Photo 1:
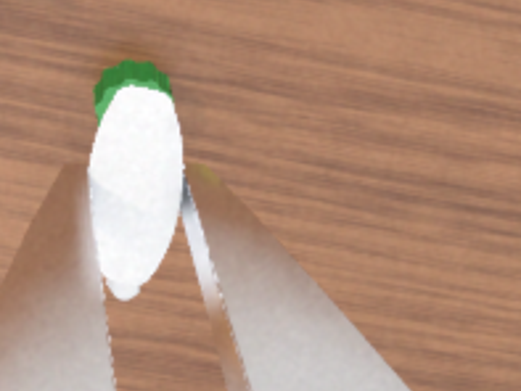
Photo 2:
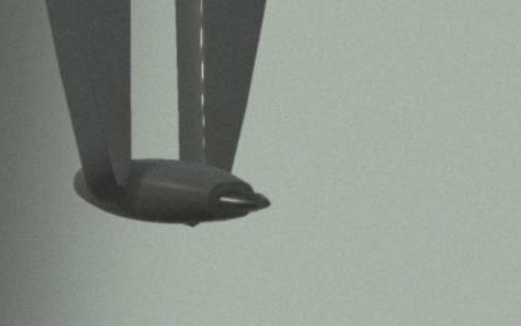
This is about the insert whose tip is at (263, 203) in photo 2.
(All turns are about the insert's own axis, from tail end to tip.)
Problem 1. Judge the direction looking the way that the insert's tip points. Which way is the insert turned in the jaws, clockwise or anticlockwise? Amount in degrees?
17° clockwise
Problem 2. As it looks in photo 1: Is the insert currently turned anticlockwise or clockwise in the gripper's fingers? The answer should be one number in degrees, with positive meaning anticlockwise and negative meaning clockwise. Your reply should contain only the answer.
-17
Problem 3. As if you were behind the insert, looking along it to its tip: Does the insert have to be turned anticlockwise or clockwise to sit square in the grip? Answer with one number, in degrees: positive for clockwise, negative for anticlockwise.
-17
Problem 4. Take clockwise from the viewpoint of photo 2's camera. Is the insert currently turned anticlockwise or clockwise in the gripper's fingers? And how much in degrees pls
17° anticlockwise
